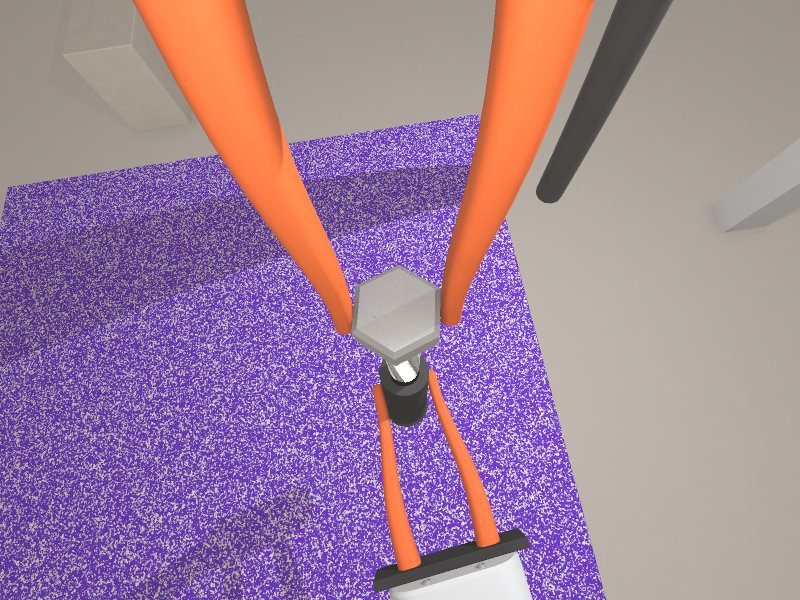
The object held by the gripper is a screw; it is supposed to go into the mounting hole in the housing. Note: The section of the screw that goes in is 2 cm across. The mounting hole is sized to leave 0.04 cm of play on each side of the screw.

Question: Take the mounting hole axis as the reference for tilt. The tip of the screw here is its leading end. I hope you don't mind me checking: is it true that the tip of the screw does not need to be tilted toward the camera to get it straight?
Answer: No
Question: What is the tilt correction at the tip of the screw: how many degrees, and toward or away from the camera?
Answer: 12° toward the camera
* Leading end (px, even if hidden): [404, 367]
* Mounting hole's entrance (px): [404, 371]
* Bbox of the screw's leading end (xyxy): [390, 354, 417, 381]
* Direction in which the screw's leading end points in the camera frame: [0.03, 0.32, 0.95]
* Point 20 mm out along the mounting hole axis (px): [403, 359]
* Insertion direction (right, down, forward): [0.03, 0.51, 0.86]
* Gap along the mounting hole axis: 7.4 mm
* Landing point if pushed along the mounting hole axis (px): [404, 371]
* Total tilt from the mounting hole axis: 12°
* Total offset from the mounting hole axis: 0.3 mm
